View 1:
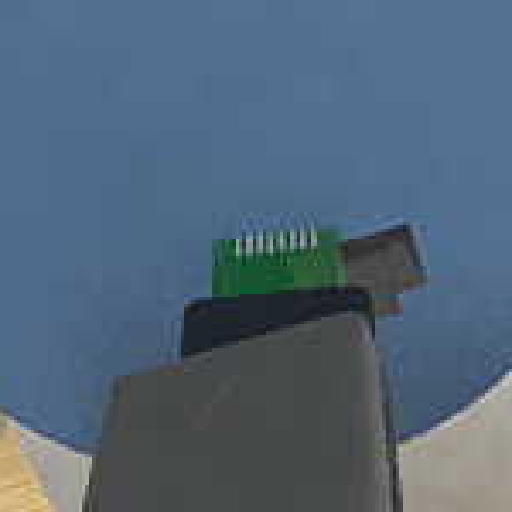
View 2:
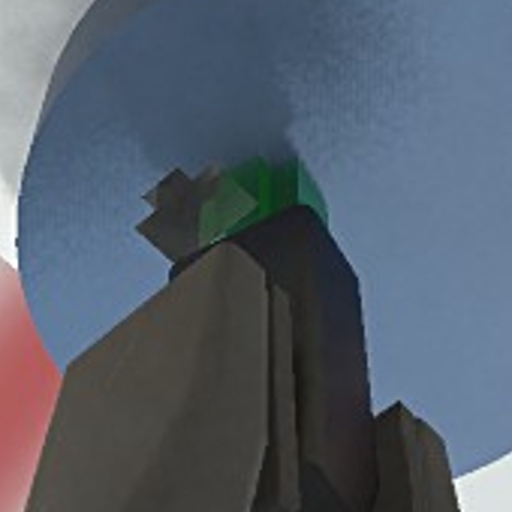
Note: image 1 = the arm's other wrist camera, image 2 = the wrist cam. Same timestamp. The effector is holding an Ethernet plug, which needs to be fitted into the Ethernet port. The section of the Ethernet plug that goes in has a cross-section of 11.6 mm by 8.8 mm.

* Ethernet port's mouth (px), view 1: [357, 271]
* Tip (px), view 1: [279, 261]
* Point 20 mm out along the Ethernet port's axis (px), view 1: [369, 387]
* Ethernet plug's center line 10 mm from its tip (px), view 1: [281, 316]
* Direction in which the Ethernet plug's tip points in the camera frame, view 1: [0.00, -0.62, 0.78]
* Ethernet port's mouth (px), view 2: [196, 216]
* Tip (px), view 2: [264, 202]
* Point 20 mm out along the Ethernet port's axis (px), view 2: [190, 320]
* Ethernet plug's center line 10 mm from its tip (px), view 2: [264, 250]
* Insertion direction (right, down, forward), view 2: [0.02, -0.62, 0.79]
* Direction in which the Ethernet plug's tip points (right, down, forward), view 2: [0.03, -0.61, 0.79]
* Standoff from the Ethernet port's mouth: 0.2 mm
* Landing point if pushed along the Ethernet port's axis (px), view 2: [264, 201]
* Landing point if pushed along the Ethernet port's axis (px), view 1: [279, 259]
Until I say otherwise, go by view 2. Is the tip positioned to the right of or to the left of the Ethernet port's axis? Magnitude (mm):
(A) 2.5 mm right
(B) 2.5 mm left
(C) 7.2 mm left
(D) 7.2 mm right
D
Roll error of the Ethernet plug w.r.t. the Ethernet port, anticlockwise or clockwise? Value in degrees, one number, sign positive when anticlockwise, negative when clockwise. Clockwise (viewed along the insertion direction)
-13
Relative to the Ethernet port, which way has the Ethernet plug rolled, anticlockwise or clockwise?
Clockwise
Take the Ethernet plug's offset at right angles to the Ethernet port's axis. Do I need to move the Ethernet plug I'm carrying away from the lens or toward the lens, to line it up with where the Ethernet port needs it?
I need to move it away from the lens.
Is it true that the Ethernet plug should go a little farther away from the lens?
Yes
